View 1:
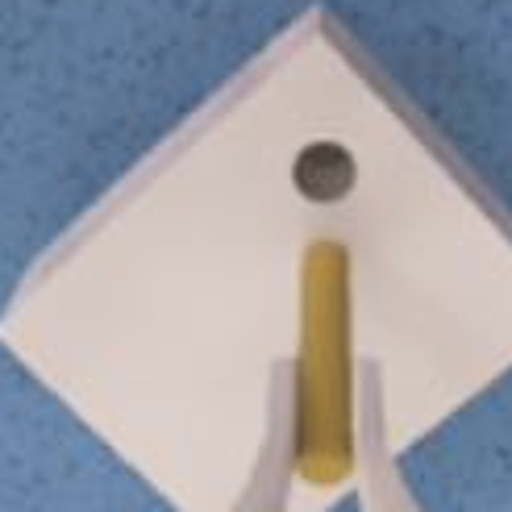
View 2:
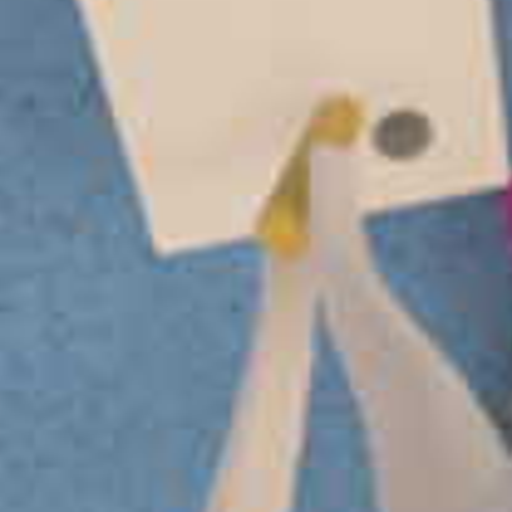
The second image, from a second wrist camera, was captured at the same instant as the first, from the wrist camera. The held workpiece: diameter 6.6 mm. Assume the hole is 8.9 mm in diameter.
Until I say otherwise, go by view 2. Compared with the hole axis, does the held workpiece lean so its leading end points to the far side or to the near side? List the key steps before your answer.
Leading end at [340, 114]
30 mm back along its center line: [298, 201]
If it were straight, that would be at [369, 241]
The difference has a component of 48.2 px to the near side
At about 6.71 px/mm, that's 48.2 / 6.71 = 7.2 mm
Its back end leans asin(7.2 / 30) = 14° that way, so its leading end points to the far side
Answer: Far side
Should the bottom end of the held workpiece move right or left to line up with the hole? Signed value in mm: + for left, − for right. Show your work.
Leading end at [340, 114], hole at [402, 135]
Gap along the axis ≈ 2.3 mm
Pushed straight in, it lands at [338, 105]
Its miss has a component of 54.4 px left
Scale that way ≈ 7.06 px/mm
Offset = 54.4 / 7.06 = 7.7 mm
Answer: -7.7
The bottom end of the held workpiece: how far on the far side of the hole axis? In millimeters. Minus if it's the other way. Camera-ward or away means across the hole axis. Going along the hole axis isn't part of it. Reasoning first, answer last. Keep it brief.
View 2: leading end at [340, 114], hole at [402, 135]
View 1: leading end at [325, 253], hole at [324, 172]
Let g be the gap along the axis, d the offset away from view 2's camera, and s the offset to the right in view 2
s ≈ -7.7 mm
In view 2 it looks -5.3 mm out along the axis: 0.55 g + 0.83 d + 0.03 s = -5.3
In view 1 it looks 11.0 mm out along the axis: 0.27 g - 0.68 d - 0.68 s = 11.0
Solving: g = 2.2 mm, d = -7.6 mm
Answer: -7.6
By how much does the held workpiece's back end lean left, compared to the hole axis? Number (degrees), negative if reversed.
13
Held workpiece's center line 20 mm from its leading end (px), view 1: [324, 354]
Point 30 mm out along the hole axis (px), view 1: [324, 244]
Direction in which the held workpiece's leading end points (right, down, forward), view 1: [0.00, -0.67, 0.75]
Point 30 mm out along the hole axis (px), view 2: [439, 262]
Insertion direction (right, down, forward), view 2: [-0.10, -0.53, 0.84]
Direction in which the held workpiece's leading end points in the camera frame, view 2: [0.19, -0.37, 0.91]
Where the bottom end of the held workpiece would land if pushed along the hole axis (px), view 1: [325, 248]
